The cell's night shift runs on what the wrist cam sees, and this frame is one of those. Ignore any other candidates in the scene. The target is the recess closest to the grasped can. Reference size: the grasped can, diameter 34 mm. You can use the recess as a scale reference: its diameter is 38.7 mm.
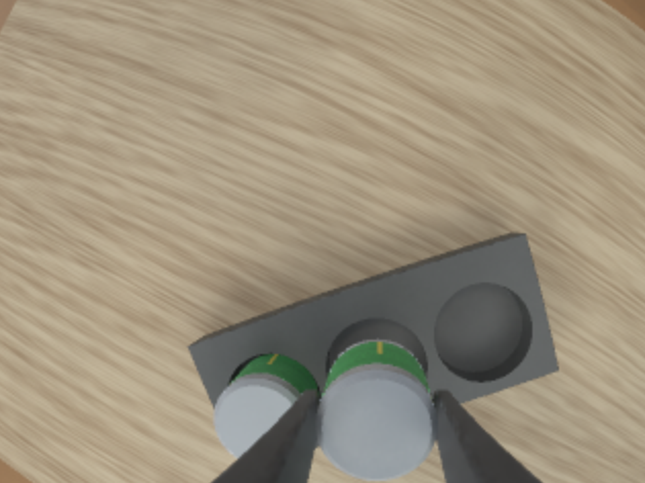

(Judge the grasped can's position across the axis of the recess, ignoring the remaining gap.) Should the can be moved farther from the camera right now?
No
